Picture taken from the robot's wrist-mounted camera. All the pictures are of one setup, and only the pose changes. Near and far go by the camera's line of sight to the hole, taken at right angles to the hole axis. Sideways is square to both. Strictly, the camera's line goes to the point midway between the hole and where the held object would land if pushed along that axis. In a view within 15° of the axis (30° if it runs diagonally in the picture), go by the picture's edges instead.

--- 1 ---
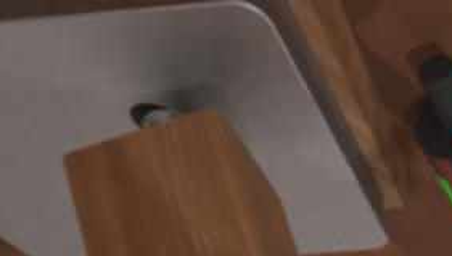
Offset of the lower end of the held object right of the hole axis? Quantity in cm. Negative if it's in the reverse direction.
0.2

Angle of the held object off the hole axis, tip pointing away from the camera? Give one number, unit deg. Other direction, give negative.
13.0
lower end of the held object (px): (168, 127)
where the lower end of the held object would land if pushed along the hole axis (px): (169, 121)

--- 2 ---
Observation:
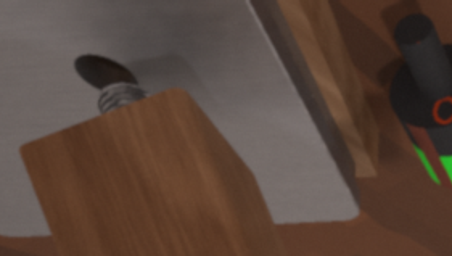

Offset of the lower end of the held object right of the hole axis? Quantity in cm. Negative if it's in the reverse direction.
0.4

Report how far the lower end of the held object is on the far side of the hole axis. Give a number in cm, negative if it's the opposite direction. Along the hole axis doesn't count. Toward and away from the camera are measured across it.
0.1
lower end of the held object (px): (125, 101)
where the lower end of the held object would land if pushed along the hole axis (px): (128, 85)

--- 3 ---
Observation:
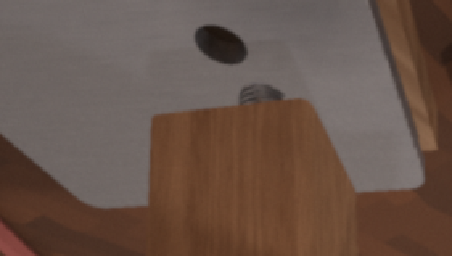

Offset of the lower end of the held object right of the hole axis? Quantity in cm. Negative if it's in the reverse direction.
0.9
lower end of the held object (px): (264, 98)
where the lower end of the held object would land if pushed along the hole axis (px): (269, 47)

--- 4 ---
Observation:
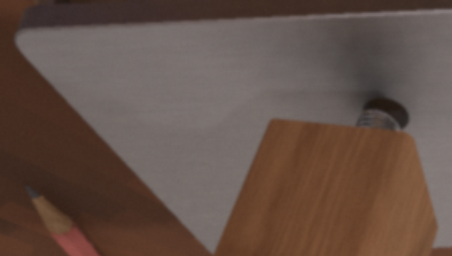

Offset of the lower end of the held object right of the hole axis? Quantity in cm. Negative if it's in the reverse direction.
-0.1

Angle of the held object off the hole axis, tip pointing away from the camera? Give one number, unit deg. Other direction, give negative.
0.9

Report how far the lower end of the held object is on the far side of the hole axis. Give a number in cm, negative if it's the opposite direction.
0.1
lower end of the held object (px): (379, 126)
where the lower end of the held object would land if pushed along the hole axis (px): (380, 118)

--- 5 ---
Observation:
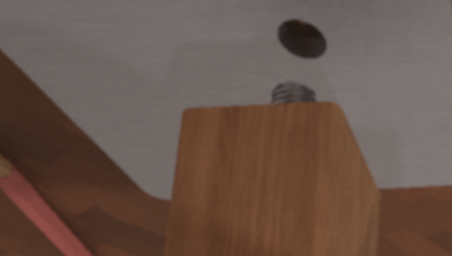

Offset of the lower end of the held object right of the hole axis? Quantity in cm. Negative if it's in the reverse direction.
0.0

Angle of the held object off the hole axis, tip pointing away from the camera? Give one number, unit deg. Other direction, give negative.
0.0

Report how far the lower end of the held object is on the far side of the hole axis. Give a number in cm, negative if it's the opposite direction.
0.0
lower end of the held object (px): (297, 97)
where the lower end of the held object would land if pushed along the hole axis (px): (302, 39)

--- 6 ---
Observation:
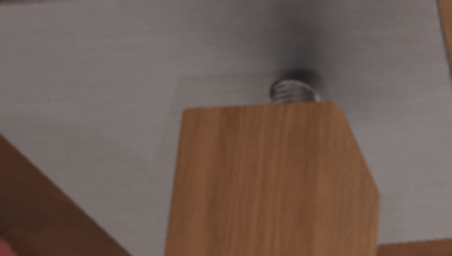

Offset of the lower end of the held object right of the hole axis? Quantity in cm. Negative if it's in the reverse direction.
0.0

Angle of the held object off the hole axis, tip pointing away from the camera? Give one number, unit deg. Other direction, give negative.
-4.9

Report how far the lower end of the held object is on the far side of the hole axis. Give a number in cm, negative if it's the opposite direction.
-0.3
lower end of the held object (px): (297, 97)
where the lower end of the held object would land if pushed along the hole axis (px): (297, 89)

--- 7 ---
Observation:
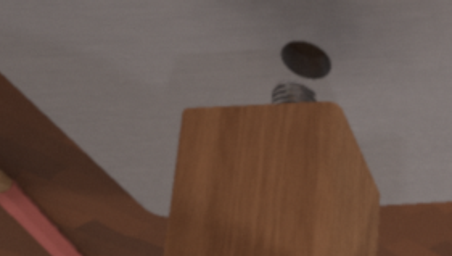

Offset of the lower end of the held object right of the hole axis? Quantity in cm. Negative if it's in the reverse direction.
-0.1

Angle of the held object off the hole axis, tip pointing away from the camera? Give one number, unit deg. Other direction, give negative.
0.2

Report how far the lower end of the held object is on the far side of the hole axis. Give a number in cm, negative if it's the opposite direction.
0.1
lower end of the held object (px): (297, 97)
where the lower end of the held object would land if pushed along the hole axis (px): (300, 61)

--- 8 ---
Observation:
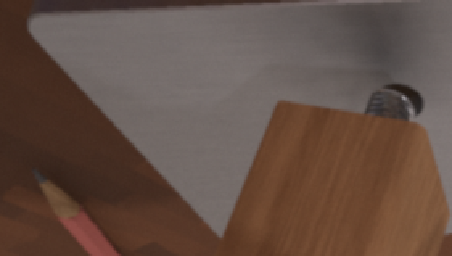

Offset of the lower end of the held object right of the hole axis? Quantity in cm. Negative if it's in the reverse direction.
-0.2

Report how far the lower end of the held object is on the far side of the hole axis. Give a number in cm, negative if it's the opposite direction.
-0.4
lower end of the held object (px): (393, 105)
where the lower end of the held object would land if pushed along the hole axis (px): (393, 87)
